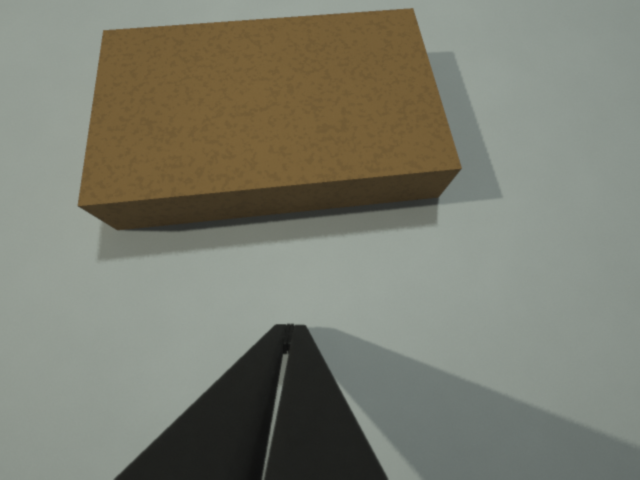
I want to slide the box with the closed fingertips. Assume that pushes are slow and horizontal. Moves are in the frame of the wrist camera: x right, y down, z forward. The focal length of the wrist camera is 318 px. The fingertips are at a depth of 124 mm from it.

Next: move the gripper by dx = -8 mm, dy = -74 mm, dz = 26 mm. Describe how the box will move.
It slides along with almost no turn.
